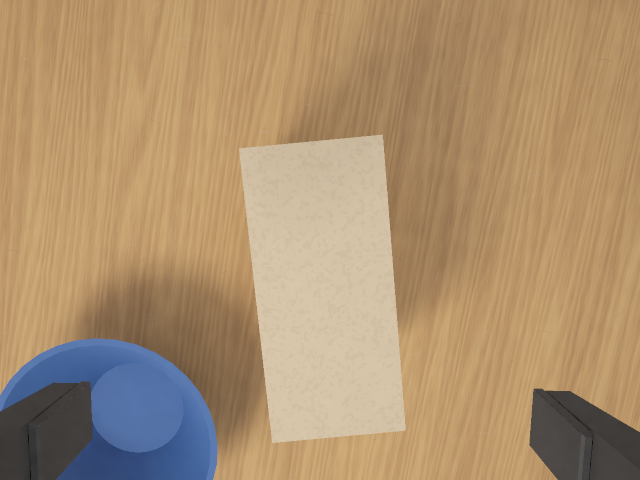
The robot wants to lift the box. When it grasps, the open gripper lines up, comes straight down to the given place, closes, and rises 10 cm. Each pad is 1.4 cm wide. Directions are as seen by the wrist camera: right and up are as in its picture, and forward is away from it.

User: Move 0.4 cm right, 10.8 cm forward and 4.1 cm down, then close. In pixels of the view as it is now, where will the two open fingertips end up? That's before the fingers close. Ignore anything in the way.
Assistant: (214, 413) and (435, 416)

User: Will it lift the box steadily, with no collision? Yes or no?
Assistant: No
